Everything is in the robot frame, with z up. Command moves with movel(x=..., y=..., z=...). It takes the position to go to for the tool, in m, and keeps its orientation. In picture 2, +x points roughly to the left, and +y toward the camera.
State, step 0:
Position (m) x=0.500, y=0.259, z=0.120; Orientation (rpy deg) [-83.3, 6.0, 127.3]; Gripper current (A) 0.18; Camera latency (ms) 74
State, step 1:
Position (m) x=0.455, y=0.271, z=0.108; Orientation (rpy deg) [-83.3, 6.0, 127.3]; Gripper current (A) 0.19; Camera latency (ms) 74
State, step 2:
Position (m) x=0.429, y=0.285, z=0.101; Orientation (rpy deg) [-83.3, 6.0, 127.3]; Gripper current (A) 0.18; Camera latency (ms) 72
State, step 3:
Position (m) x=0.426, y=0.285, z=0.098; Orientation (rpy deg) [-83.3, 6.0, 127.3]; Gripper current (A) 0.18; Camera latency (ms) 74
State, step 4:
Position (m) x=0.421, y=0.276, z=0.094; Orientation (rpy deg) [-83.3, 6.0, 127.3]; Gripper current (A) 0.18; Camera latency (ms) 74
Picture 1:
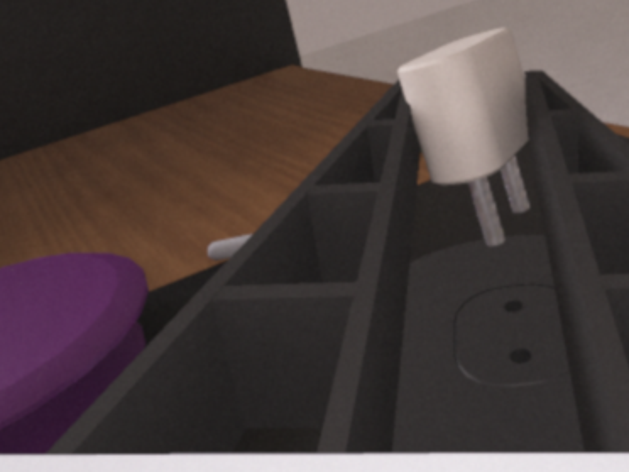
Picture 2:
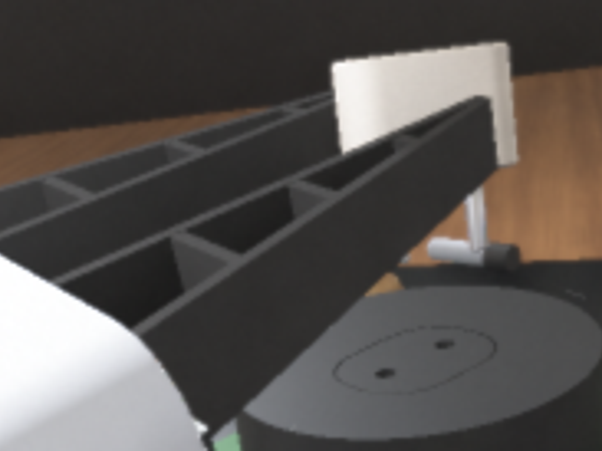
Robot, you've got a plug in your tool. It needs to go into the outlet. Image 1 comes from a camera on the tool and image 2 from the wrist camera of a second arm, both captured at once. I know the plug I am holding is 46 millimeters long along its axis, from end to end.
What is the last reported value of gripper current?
0.18 A
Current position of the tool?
x=0.421, y=0.276, z=0.094
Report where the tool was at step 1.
x=0.455, y=0.271, z=0.108
